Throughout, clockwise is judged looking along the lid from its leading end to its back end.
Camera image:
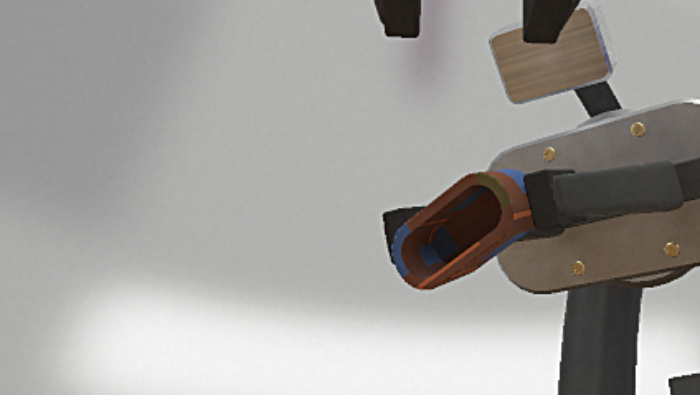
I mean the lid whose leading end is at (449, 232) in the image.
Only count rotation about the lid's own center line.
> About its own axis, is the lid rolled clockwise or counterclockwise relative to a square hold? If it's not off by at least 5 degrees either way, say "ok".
Counterclockwise
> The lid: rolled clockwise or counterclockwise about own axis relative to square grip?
Counterclockwise
